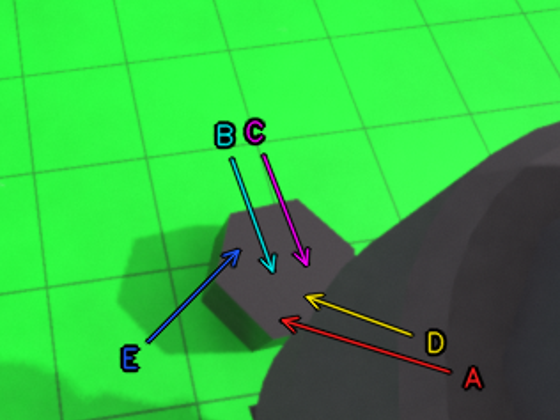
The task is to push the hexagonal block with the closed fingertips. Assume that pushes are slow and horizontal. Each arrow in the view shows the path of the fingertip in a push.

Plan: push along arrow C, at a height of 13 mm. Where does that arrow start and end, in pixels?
From [263, 155] to [306, 264]

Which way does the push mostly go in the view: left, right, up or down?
down

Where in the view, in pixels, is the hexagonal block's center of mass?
[274, 276]

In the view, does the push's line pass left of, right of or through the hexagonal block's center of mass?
Right of it

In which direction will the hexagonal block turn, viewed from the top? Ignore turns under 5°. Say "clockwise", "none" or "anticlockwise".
clockwise
